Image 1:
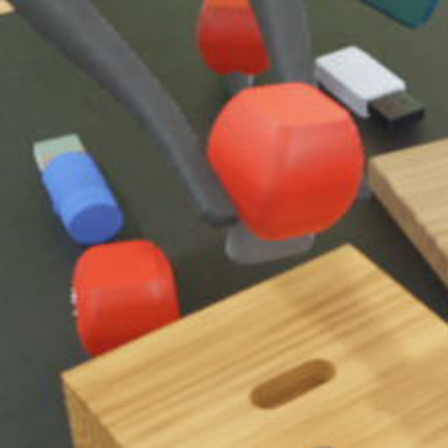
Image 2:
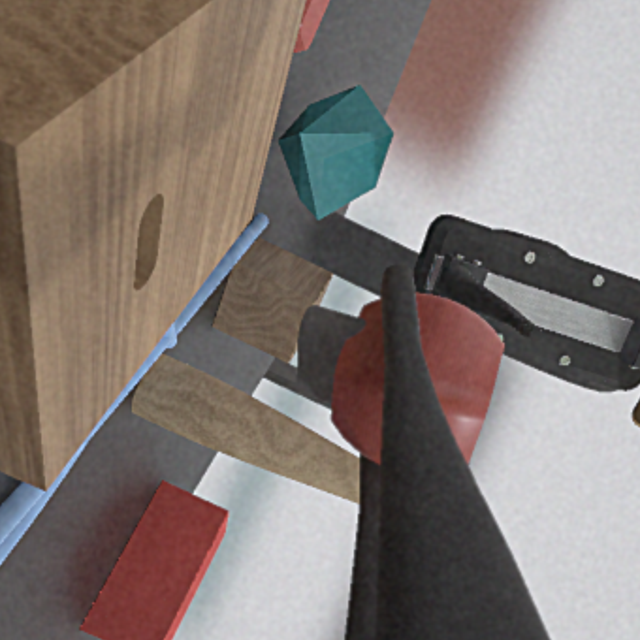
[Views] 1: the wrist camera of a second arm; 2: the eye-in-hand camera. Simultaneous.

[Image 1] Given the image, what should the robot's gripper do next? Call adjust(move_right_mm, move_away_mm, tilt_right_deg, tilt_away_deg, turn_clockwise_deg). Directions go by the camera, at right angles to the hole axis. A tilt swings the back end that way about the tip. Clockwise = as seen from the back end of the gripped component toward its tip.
adjust(3.3, -4.5, -11, -7, 0)
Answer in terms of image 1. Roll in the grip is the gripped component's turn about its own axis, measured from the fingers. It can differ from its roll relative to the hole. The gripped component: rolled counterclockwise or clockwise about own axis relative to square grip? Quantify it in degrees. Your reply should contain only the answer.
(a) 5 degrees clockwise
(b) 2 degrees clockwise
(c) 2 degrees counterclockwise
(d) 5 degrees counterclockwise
d
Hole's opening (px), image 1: (293, 383)
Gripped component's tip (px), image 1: (268, 250)
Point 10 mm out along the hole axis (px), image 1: (291, 344)
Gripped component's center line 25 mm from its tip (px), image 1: (290, 126)
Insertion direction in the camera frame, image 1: [0.00, 0.78, 0.62]
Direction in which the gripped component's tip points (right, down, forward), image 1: [-0.19, 0.85, 0.49]
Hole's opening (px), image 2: (148, 244)
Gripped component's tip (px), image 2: (304, 350)
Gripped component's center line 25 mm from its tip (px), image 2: (459, 396)
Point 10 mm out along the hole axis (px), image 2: (207, 272)
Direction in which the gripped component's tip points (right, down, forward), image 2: [-0.95, -0.29, 0.11]
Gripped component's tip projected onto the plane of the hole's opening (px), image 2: (130, 266)
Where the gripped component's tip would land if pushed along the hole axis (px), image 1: (275, 368)
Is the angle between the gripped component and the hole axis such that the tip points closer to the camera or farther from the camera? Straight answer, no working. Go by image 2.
Farther
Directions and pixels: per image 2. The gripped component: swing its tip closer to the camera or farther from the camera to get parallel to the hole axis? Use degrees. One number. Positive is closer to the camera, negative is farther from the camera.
10
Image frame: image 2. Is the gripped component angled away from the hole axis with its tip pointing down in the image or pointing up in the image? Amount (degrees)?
Down, 9 degrees
